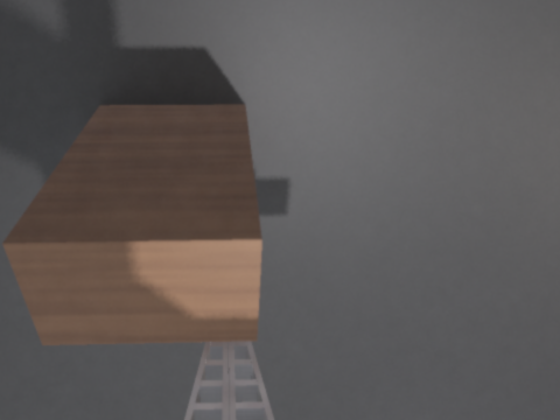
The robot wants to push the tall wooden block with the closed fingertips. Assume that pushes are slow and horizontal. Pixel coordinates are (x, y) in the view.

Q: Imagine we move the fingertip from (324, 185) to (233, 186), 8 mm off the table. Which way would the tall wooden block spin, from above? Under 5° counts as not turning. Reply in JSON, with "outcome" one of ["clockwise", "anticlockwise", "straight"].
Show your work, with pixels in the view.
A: In the view, it goes mostly left.
The center of mass is at (163, 201). Projected to the push's height, it's at (174, 154).
The push's line passes below the center of mass.
Pushing left, below the center of mass, turns it clockwise.
Answer: {"outcome": "clockwise"}
